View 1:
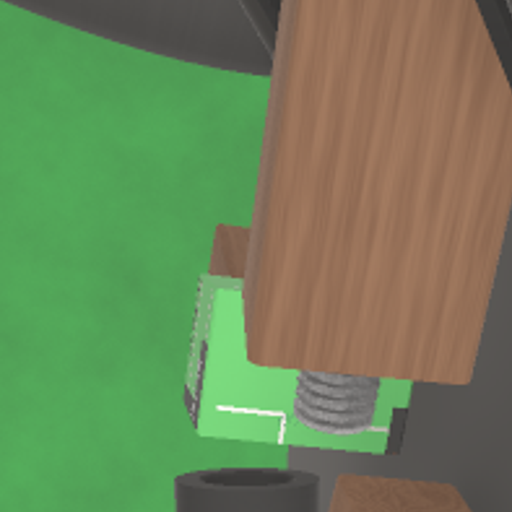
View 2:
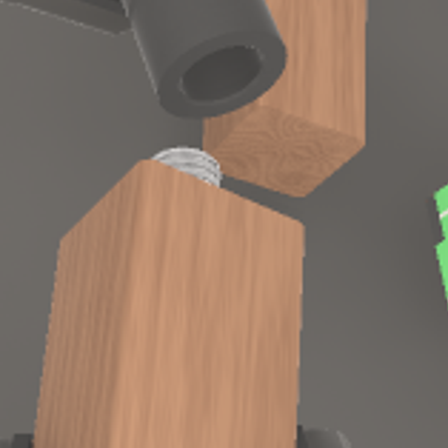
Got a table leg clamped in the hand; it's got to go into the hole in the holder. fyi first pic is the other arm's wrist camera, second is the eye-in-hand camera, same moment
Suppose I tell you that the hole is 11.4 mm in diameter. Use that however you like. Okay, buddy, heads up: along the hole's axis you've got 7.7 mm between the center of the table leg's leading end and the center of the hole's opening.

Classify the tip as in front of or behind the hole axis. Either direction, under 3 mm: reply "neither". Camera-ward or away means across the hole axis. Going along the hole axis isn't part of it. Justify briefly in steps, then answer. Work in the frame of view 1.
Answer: View 1: tip at x=332, y=417, hole at x=247, y=478
View 2: tip at x=184, y=168, hole at x=222, y=77
Let g be the gap along the axis, d the offset away from view 1's camera, and s the offset to the right in view 1
s ≈ 10.4 mm
In view 1 it looks 7.3 mm out along the axis: 0.99 g + 0.16 d - 0.01 s = 7.3
In view 2 it looks -9.2 mm across the axis (right is positive): 0.61 d - 0.79 s = -9.2
Solving: g = 7.7 mm, d = -1.6 mm
Final answer: neither
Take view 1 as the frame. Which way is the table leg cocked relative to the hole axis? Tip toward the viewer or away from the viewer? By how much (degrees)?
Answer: Away, 21°
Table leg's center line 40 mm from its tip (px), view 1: x=395, y=61
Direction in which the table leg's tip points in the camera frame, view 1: [-0.11, 0.87, 0.48]
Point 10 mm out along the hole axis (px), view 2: x=247, y=138
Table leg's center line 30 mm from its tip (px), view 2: x=166, y=368
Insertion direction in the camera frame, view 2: [-0.29, -0.87, 0.41]
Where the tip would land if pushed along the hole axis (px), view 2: x=167, y=122
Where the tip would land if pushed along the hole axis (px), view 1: x=331, y=480
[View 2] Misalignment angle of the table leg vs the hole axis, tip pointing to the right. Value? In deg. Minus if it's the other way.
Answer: 19
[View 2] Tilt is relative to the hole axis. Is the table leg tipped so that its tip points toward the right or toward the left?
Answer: Its tip points toward the right.
